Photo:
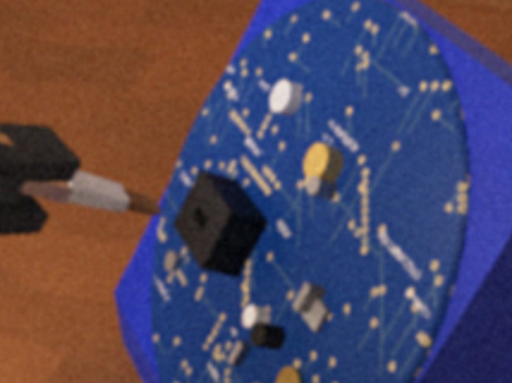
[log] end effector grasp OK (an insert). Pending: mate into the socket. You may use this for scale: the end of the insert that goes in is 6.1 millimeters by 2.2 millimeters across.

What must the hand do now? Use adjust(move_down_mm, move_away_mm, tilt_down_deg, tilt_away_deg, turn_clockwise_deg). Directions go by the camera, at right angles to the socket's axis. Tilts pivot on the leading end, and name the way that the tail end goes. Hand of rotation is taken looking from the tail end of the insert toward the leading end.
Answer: adjust(-0.1, 0.0, 0, 0, 0)
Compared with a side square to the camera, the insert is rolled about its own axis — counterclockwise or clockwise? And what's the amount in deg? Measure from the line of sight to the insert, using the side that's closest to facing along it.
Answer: Unclear from this view: probably between 60° clockwise and 19° clockwise. A closer look or another angle would help.
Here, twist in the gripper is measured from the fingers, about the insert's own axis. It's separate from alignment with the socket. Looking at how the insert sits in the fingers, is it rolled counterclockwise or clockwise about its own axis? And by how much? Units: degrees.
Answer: Can't tell exactly from this view: probably between 16° clockwise and 25° counterclockwise. A closer look or another angle would help.
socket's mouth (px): (200,218)
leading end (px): (157,207)
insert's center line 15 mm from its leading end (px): (98,192)
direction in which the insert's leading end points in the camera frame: [0.82, 0.27, 0.50]
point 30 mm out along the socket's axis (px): (84,187)
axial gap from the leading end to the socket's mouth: 11 mm
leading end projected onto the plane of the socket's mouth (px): (200,218)
